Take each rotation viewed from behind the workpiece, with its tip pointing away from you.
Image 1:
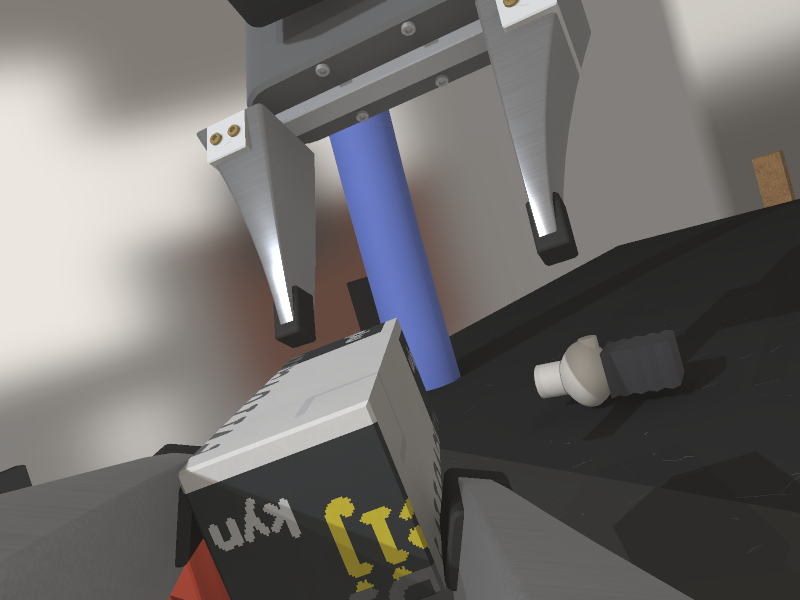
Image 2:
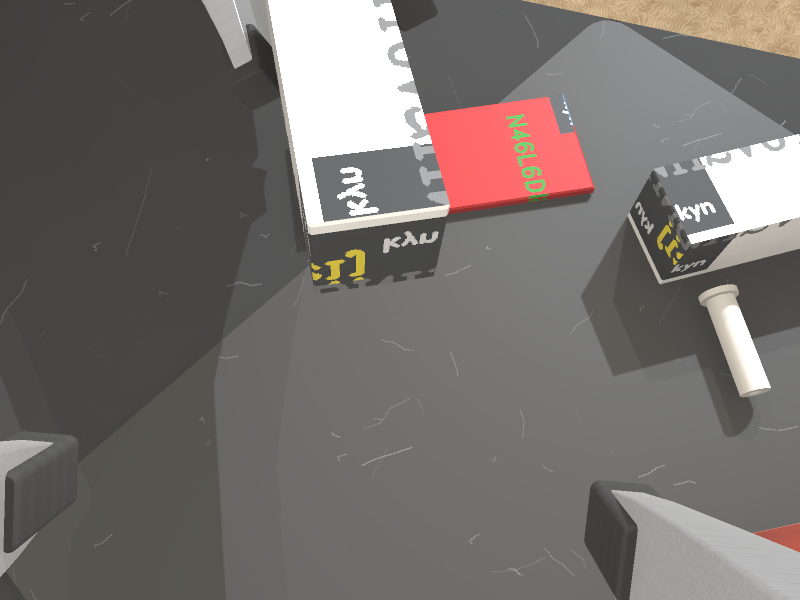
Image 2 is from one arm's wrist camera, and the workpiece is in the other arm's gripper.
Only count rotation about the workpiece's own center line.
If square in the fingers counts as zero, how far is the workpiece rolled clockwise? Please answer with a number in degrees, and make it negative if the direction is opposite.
-26
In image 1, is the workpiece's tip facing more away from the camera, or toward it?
away
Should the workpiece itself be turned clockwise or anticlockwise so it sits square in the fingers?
clockwise
